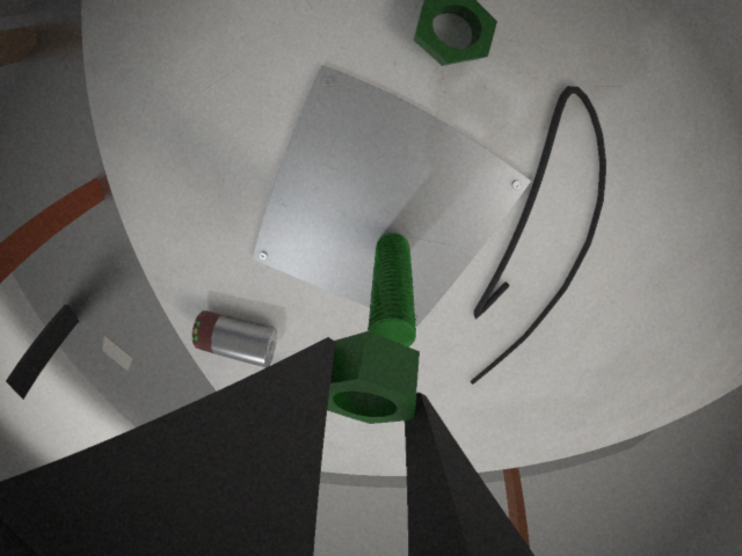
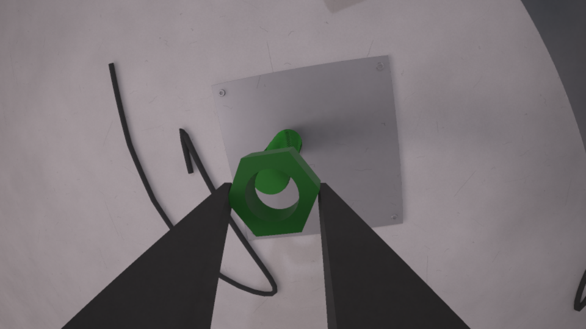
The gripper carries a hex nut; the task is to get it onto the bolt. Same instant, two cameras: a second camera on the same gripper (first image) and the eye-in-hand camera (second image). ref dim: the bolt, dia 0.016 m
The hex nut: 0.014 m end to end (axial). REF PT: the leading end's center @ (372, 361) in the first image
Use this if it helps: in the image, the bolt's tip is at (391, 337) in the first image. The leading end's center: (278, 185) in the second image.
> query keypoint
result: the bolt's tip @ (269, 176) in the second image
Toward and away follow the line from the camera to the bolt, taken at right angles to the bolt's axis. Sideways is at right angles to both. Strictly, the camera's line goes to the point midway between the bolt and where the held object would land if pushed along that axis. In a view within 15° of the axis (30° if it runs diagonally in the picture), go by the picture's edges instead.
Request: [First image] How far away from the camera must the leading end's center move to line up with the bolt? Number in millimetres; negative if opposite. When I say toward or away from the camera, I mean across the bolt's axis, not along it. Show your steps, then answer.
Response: The first image: leading end at (372, 361), bolt at (391, 337)
The second image: leading end at (278, 185), bolt at (269, 176)
Let g be the gap along the axis, d the offset away from the first image's camera, and s the offset to the right in the first image
s ≈ -5.3 mm
In the first image it looks 6.9 mm out along the axis: 0.74 g + 0.67 d + 0.03 s = 6.9
In the second image it looks 4.4 mm across the axis (right is positive): -0.9 d - 0.43 s = 4.4
Solving: g = 11.7 mm, d = -2.4 mm
Final answer: +2.4

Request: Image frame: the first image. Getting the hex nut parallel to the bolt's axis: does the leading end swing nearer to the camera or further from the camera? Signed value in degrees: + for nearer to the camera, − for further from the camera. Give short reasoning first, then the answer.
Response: Leading end at (372, 361)
10 mm back along its center line: (366, 393)
If it were straight, that would be at (370, 391)
The difference has a component of 2.3 px further from the camera
At about 1.96 px/mm, that's 2.3 / 1.96 = 1.2 mm
Its tail end leans asin(1.2 / 10) = 7° that way, so its leading end points nearer to the camera
Final answer: -7
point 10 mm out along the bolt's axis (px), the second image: (263, 186)
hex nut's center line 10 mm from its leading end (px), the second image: (273, 193)
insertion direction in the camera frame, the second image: [0.12, -0.30, 0.95]
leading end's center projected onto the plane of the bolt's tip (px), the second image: (283, 174)
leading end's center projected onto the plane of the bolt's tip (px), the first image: (375, 331)
